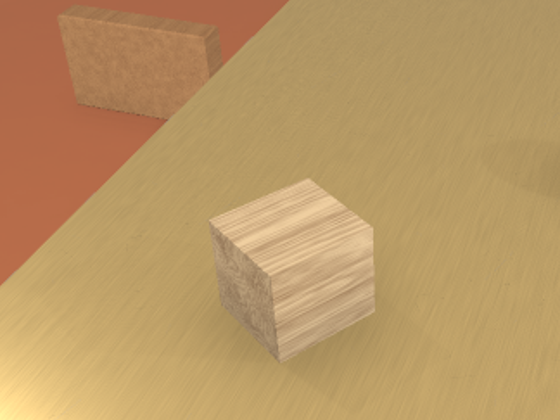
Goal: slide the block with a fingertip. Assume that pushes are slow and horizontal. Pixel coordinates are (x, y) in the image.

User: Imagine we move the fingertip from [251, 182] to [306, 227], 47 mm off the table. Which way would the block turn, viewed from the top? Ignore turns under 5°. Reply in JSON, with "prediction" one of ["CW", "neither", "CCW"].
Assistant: {"prediction": "CW"}
